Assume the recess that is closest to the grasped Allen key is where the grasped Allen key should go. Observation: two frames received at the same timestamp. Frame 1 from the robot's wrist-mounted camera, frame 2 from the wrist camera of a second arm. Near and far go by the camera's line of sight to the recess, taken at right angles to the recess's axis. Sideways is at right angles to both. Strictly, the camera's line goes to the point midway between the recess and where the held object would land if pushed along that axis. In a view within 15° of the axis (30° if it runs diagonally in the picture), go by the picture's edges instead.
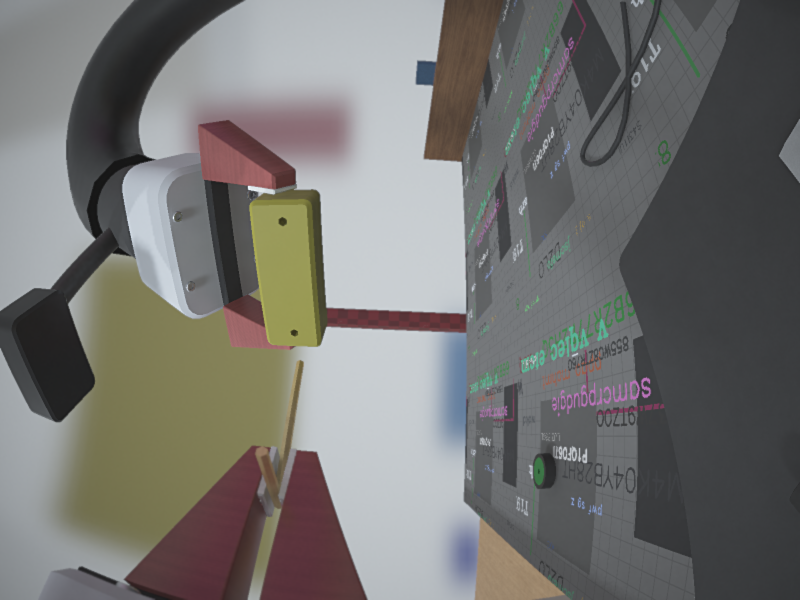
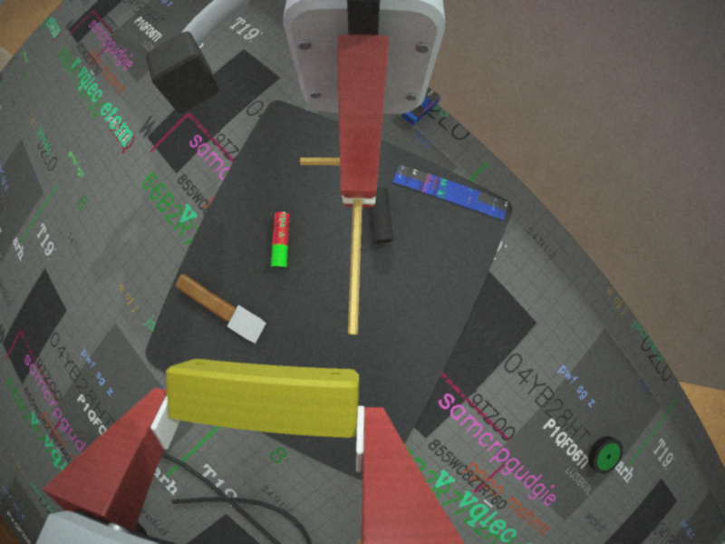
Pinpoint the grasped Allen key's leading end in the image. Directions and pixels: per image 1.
[300, 362]
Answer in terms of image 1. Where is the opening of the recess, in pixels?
[294, 333]
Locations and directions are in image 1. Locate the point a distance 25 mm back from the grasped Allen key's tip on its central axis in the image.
[291, 411]
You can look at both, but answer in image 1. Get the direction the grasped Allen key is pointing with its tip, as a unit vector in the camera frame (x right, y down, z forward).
[-0.09, -0.48, 0.87]
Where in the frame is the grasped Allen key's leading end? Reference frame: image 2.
[352, 334]
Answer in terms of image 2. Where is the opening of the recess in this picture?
[334, 373]
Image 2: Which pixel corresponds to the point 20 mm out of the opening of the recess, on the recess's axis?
[336, 308]
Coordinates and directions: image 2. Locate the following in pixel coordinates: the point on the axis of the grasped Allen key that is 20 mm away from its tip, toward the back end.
[354, 271]
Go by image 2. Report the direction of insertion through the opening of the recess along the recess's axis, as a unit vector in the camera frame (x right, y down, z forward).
[-0.03, 1.00, -0.09]
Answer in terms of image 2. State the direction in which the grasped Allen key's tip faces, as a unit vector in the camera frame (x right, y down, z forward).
[-0.03, 0.98, -0.18]
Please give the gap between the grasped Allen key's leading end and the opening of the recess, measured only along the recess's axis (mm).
11.8
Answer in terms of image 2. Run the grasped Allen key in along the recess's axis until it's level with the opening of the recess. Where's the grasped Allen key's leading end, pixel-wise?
[351, 371]
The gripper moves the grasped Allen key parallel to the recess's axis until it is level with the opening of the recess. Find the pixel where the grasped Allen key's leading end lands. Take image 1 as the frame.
[306, 344]
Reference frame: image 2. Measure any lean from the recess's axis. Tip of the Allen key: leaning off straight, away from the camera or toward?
Toward
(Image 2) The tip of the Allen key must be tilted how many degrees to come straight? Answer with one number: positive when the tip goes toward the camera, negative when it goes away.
-6°
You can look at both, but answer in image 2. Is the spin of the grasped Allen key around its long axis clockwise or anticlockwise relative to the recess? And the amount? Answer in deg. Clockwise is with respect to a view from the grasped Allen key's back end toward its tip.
Hard to tell from this view: probably between 12 degrees clockwise and 20 degrees anticlockwise. A closer look or another angle would help.
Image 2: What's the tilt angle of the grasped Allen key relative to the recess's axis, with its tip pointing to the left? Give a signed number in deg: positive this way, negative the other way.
1
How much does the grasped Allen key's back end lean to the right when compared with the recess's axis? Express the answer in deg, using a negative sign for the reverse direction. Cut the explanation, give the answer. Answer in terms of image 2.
1
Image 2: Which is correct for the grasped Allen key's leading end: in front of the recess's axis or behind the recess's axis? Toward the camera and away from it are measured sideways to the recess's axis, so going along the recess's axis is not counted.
Behind
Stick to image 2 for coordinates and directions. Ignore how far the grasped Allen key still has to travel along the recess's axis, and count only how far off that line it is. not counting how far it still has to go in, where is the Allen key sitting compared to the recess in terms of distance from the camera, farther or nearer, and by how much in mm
farther, 4.2 mm
